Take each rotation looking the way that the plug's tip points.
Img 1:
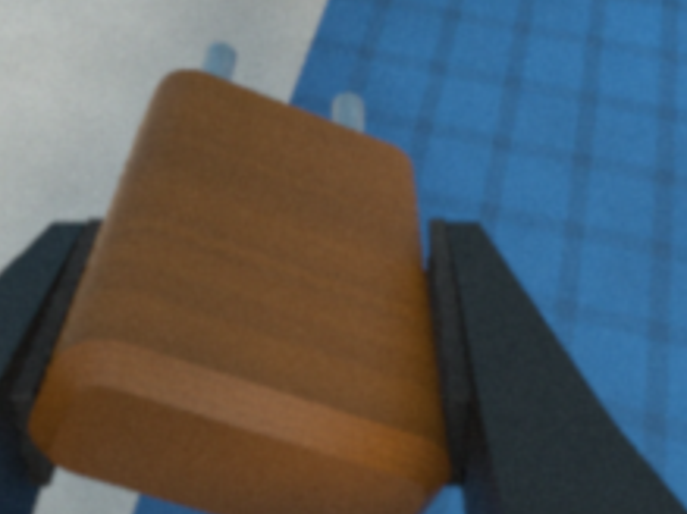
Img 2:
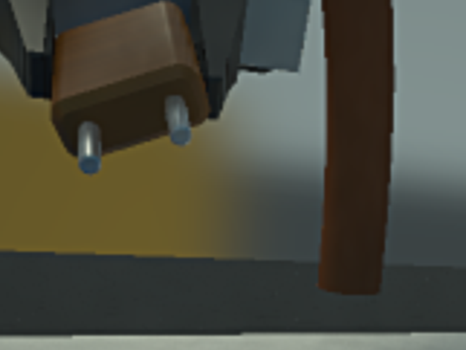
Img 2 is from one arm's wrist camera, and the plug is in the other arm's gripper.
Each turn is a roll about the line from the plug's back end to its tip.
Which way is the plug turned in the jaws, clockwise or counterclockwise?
Clockwise
